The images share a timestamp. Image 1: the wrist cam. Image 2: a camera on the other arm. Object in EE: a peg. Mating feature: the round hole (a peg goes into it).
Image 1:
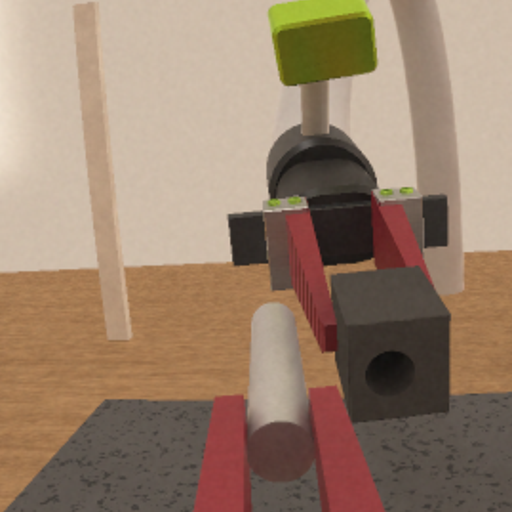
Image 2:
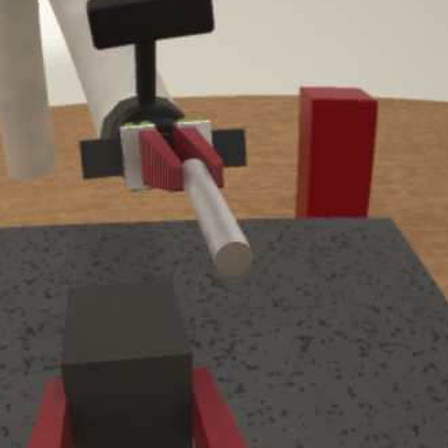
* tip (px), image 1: [273, 323]
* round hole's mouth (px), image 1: [390, 374]
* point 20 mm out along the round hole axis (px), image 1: [405, 414]
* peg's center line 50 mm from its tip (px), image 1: [278, 406]
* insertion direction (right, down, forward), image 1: [-0.01, -0.34, 0.94]
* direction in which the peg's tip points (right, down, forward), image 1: [0.01, -0.22, 0.98]
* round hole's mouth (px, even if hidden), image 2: [133, 331]
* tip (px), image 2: [234, 259]
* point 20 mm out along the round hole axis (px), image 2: [129, 298]
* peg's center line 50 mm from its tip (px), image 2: [201, 189]
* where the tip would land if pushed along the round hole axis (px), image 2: [235, 262]
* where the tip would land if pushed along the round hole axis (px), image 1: [273, 320]

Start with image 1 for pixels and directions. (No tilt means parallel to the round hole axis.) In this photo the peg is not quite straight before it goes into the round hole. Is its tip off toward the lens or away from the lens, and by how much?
Away from the lens, 7°

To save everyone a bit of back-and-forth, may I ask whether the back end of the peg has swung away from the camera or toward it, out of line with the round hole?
Toward

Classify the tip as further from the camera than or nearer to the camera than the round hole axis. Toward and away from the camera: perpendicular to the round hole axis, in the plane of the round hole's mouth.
nearer

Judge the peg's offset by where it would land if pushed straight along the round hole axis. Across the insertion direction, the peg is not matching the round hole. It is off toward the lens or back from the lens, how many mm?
Toward the lens, 22.0 mm.

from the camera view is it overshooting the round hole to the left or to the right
to the left

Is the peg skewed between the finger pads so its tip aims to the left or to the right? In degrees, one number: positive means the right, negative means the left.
1

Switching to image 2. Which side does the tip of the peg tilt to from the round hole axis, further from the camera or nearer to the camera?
further
